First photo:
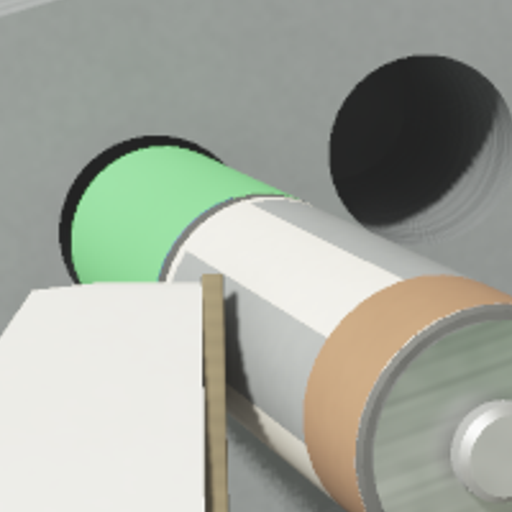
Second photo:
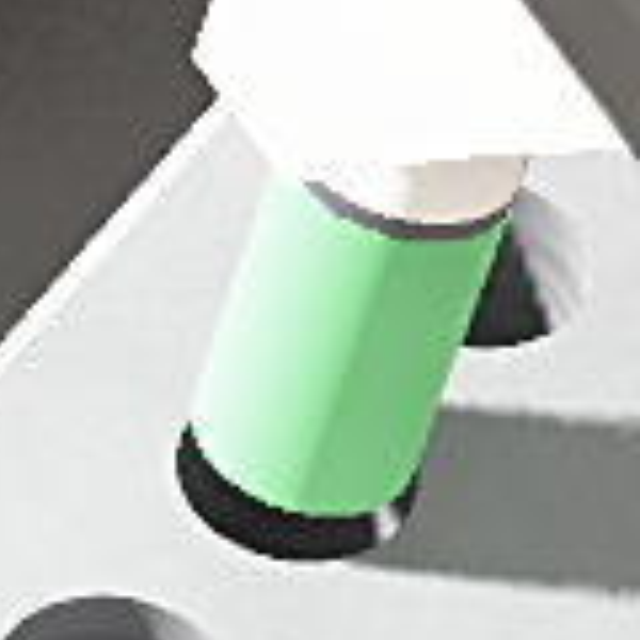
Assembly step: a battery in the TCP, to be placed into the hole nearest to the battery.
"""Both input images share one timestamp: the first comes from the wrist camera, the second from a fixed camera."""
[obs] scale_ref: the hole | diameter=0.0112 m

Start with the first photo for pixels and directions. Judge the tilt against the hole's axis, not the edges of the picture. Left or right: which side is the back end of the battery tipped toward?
Right
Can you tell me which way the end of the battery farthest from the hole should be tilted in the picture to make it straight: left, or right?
Left
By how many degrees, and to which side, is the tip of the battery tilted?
10° to the left
